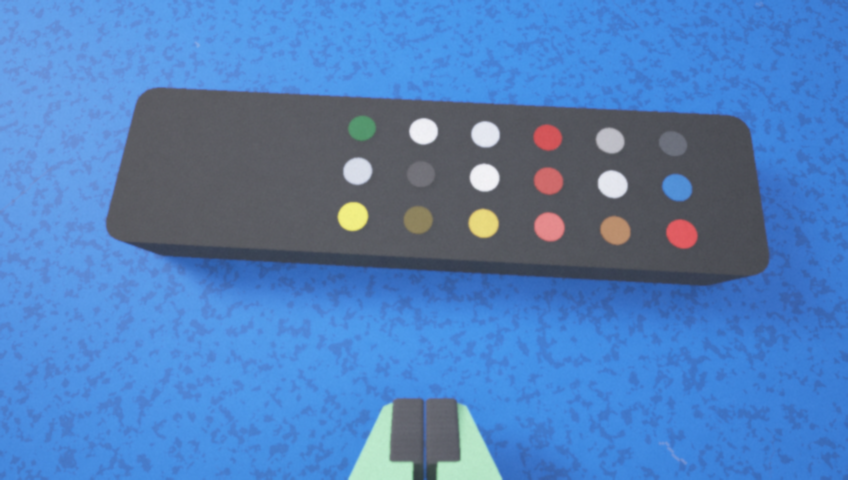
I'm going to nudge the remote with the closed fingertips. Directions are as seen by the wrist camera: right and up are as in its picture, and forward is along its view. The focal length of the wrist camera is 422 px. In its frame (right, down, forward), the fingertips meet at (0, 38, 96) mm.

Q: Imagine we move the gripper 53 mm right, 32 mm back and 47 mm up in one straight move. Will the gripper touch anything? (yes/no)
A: no

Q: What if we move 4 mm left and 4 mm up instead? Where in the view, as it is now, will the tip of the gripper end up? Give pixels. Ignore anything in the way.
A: (405, 390)

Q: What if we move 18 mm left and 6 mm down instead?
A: (347, 432)

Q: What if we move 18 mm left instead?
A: (345, 407)

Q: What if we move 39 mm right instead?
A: (594, 408)
